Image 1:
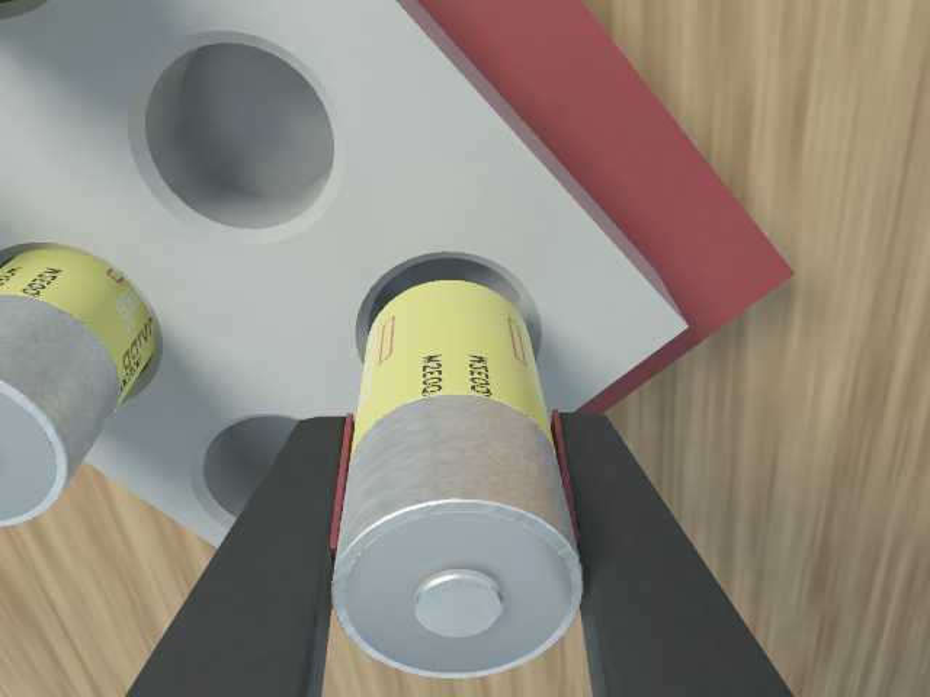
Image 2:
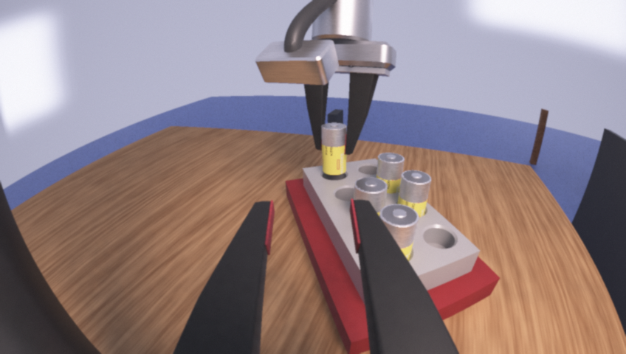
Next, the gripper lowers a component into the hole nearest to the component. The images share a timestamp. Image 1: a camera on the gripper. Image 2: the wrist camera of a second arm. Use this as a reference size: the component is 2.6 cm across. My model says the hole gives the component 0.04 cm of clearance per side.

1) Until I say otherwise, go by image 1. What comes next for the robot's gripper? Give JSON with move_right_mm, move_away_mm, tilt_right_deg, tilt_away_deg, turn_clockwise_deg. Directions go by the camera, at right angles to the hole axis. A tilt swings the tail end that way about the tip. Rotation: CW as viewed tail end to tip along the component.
{"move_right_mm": 0.0, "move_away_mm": -0.2, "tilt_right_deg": -1, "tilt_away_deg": 0, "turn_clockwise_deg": 0}
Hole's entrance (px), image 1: [448, 337]
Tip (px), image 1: [448, 353]
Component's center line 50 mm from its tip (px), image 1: [458, 598]
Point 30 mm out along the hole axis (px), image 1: [450, 449]
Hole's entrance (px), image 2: [334, 174]
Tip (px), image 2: [334, 170]
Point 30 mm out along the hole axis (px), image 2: [334, 148]
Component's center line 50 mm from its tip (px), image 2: [333, 125]
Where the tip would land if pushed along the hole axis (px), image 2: [334, 173]
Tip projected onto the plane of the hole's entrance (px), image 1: [448, 338]
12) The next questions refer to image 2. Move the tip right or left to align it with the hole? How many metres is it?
Left, 0.0001 m
